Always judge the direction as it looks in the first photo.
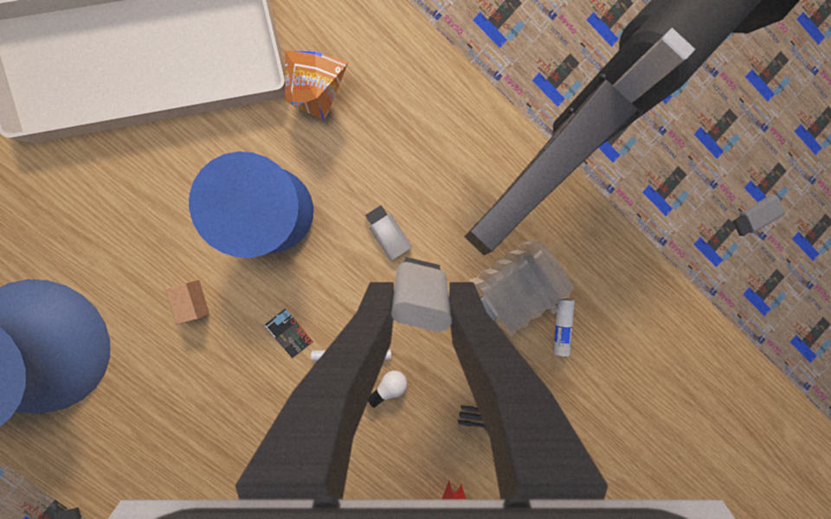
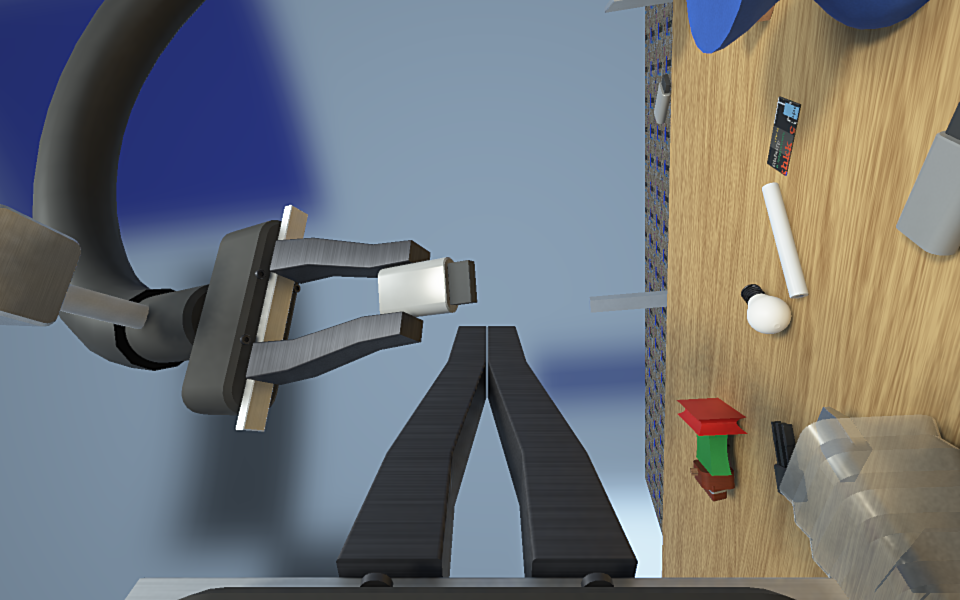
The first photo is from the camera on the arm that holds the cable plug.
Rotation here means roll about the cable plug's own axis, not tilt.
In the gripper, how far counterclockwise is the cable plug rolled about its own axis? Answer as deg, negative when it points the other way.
-15.1
